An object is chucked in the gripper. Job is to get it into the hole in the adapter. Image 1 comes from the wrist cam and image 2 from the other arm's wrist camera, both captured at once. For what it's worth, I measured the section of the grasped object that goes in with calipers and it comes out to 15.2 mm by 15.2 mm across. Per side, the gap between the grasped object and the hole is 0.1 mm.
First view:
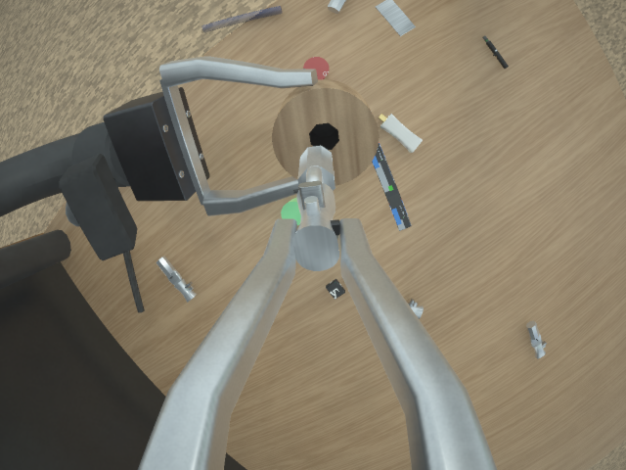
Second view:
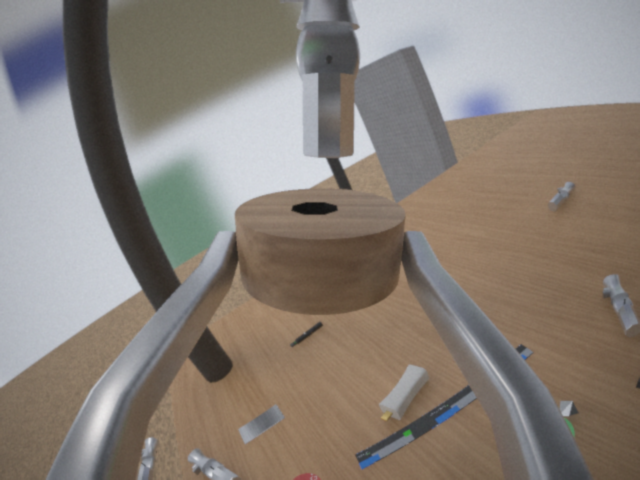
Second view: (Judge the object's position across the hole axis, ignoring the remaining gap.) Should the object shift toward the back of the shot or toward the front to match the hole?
Toward the back
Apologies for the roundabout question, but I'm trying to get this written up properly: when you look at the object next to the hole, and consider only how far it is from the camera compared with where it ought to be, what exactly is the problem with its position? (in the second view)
It's too close to the camera
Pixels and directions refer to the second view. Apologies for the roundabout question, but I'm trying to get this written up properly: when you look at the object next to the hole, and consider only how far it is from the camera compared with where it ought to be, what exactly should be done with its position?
Move it farther from the camera
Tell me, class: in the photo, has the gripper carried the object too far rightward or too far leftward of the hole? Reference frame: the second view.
It has carried it too far rightward.
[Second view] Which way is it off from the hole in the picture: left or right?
Right
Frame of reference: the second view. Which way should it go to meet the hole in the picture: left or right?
Left
